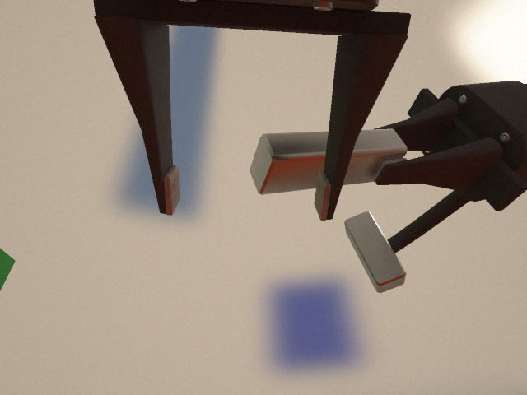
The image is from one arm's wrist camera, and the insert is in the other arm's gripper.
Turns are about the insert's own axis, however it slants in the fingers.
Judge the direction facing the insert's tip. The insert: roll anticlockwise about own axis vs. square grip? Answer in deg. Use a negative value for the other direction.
-3
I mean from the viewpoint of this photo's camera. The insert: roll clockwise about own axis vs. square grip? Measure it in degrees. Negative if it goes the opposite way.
3
